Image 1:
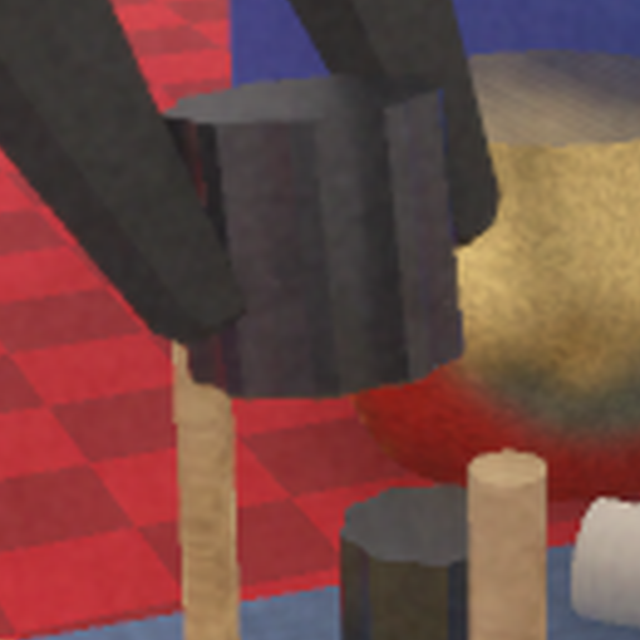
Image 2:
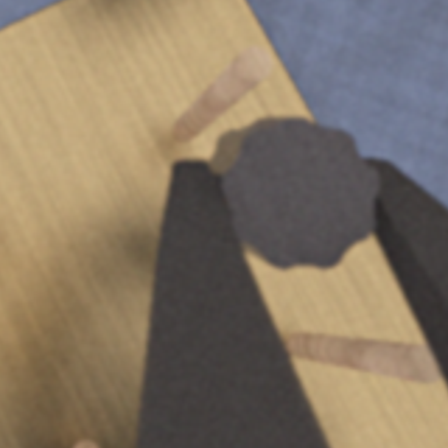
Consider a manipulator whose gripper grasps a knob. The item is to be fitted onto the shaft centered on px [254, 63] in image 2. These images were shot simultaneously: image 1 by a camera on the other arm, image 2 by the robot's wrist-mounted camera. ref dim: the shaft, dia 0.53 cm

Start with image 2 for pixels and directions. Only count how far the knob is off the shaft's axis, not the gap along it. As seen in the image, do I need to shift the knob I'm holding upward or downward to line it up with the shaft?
upward
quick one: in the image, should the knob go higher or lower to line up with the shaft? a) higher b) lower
a
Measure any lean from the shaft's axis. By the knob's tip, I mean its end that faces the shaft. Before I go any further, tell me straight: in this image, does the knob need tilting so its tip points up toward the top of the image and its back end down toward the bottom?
No
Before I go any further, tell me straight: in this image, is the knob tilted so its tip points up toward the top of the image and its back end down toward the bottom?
Yes
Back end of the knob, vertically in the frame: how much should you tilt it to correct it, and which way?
9°, up
